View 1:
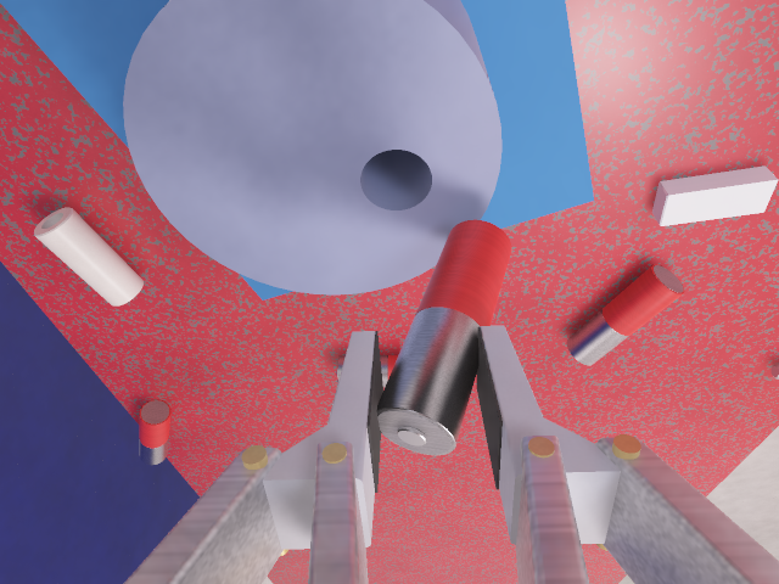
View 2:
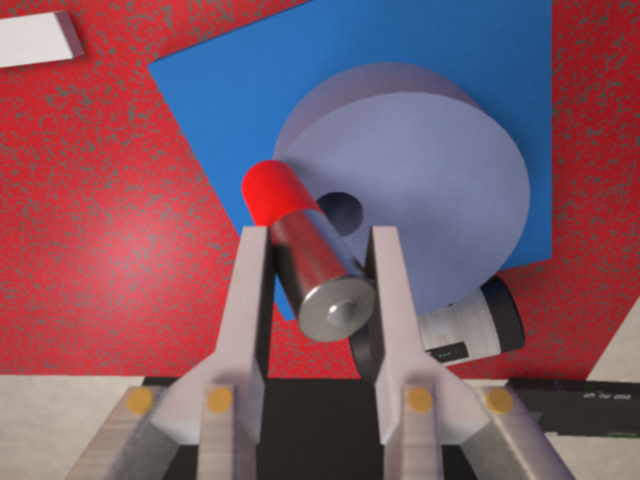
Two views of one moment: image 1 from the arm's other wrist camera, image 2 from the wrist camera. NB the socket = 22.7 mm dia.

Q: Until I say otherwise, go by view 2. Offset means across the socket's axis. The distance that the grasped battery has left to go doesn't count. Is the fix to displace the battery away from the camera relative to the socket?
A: Yes

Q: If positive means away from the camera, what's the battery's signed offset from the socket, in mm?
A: -17 mm

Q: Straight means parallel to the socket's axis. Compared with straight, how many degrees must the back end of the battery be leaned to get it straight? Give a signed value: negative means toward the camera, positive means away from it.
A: +2°

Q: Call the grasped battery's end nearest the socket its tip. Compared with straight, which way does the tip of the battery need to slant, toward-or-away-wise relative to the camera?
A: Toward the camera

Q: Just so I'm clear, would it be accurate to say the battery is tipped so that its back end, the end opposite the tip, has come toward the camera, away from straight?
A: Yes

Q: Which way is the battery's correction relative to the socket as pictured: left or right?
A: Right

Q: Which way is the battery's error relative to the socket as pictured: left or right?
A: Left

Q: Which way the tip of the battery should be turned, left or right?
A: It should be turned to the right.
